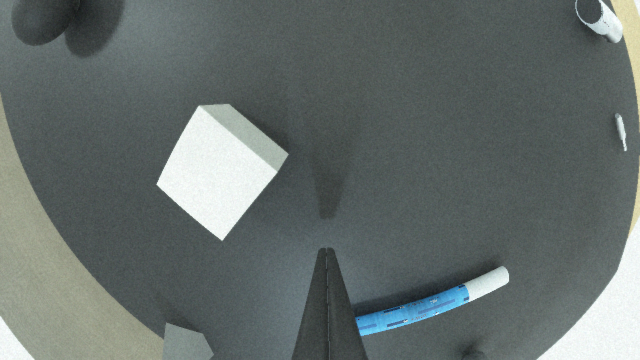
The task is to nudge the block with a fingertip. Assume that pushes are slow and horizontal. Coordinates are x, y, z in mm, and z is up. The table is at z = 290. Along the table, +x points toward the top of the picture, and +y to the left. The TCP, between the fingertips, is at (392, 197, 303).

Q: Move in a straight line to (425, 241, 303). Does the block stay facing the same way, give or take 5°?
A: No

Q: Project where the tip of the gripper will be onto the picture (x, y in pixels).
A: (235, 193)

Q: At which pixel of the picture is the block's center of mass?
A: (222, 168)

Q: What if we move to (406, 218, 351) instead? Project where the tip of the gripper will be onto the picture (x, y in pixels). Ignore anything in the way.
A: (266, 300)
